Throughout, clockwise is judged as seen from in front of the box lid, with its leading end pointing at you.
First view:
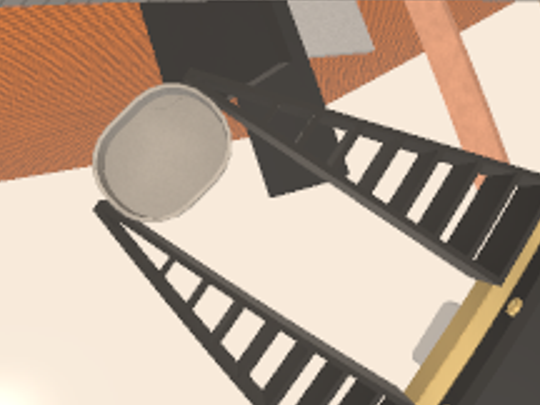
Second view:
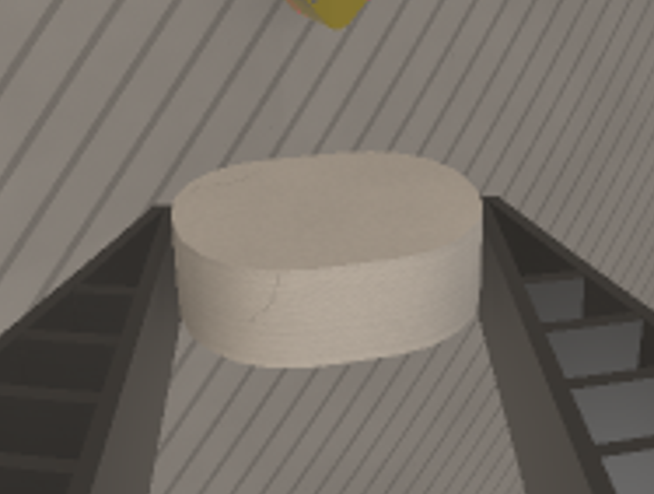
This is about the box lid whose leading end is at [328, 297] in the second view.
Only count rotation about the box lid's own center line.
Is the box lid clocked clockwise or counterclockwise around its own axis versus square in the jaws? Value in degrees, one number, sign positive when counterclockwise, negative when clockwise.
-11
